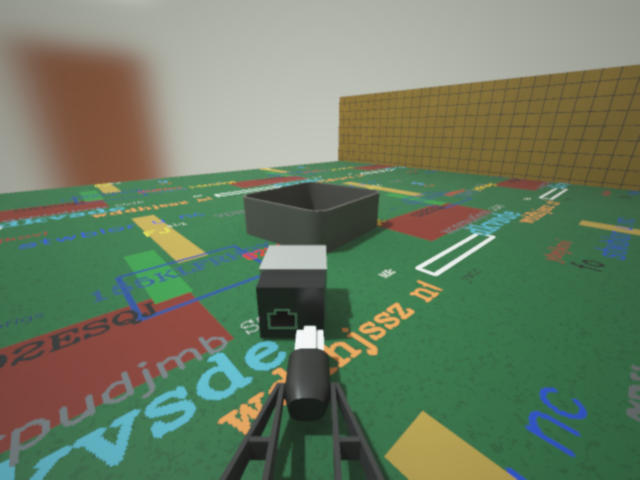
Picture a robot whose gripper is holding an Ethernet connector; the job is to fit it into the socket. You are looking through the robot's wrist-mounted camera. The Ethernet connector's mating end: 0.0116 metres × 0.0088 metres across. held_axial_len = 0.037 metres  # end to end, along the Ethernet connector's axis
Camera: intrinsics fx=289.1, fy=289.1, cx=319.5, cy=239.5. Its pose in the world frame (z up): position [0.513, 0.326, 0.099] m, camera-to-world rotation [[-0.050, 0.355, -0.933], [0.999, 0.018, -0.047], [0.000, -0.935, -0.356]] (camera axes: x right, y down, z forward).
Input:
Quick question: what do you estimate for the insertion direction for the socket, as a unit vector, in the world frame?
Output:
[-1.00, -0.05, 0.00]

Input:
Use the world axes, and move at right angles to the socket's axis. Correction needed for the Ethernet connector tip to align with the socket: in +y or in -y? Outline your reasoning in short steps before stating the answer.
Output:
Move right ≈ -13.8 mm, along [-0.05, 0.99, -0.13]
Move away from the camera ≈ 2.2 mm, along [0.01, -0.13, -0.99]
y: -13.8 × 0.99 + 2.2 × -0.13 = -13.9 mm
=> -y

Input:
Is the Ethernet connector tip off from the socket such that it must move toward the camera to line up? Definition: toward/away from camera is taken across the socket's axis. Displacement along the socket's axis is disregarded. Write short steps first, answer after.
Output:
Tip at [310, 336], socket at [282, 320]
Gap along the axis ≈ 11.7 mm
Pushed straight in, it lands at [311, 320]
Its miss has a component of 3.7 px toward the camera
Scale that way ≈ 1.71 px/mm
Offset = 3.7 / 1.71 = 2.2 mm
=> no

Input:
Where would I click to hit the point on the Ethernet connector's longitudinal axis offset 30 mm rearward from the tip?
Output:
[307, 392]

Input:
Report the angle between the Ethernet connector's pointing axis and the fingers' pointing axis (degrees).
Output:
6°

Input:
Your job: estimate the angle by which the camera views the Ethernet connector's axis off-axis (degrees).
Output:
39°

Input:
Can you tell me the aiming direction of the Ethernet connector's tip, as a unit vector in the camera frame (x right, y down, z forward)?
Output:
[0.00, -0.36, 0.93]

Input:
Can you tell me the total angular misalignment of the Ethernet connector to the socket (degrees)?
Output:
0°
